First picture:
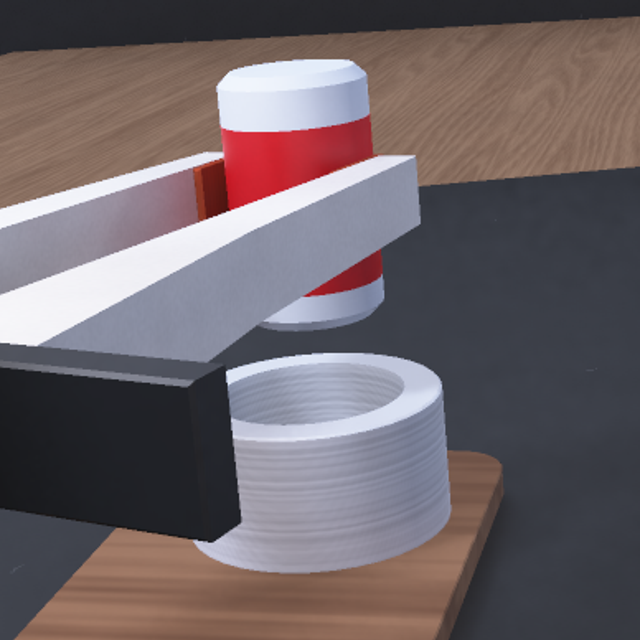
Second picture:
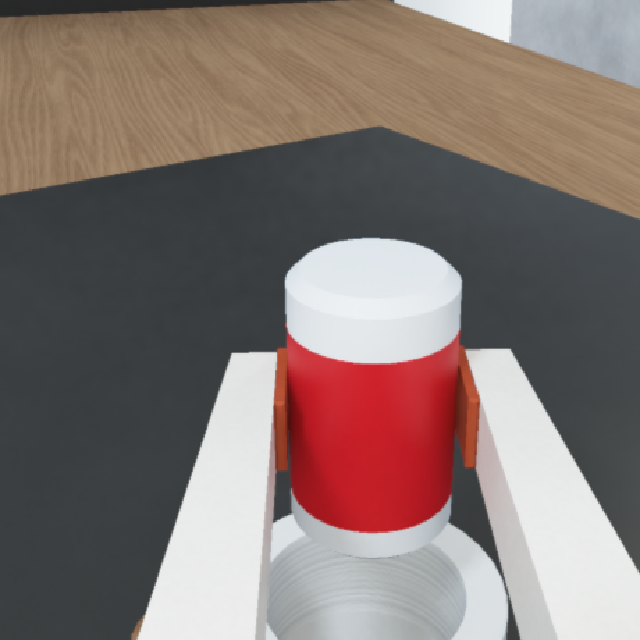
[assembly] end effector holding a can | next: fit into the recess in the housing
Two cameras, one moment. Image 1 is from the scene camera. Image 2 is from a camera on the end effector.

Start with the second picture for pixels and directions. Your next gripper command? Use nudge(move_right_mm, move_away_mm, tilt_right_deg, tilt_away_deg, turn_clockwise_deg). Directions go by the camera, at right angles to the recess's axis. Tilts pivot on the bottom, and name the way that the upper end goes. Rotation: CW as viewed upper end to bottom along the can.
nudge(-1.1, -1.7, 0, 0, 0)
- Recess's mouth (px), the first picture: [309, 392]
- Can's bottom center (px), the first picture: [313, 313]
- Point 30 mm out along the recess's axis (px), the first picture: [293, 224]
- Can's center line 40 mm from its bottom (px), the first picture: [292, 82]
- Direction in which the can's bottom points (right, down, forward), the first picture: [0.08, 0.97, 0.24]
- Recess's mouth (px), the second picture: [363, 590]
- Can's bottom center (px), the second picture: [370, 512]
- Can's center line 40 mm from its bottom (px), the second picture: [373, 282]
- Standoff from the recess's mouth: 13.9 mm
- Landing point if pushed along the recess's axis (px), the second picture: [370, 583]
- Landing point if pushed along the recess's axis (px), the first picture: [320, 390]
